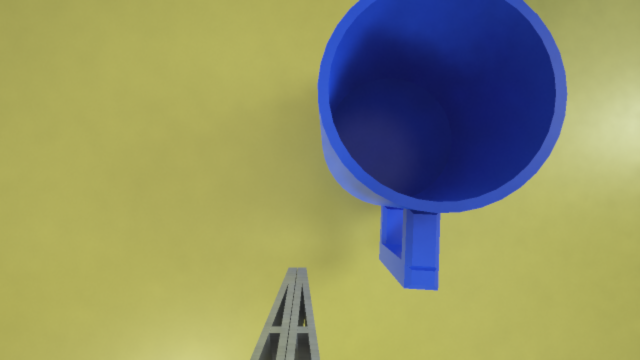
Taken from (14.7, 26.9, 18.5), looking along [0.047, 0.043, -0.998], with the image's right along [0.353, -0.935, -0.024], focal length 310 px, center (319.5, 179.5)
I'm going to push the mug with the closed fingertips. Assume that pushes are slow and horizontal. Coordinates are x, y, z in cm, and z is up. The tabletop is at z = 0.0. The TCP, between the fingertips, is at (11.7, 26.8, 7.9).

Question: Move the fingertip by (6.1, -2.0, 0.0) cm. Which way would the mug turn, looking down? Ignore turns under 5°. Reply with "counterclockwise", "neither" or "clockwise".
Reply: neither

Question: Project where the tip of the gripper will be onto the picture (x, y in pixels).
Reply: (418, 135)
